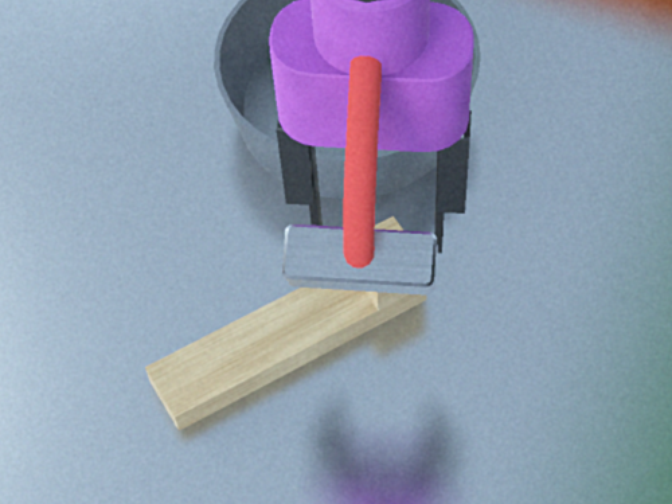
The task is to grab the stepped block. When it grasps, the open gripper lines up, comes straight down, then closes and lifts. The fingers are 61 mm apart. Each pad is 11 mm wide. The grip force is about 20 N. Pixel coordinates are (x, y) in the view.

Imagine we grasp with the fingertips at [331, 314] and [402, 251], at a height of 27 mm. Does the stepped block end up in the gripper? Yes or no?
No
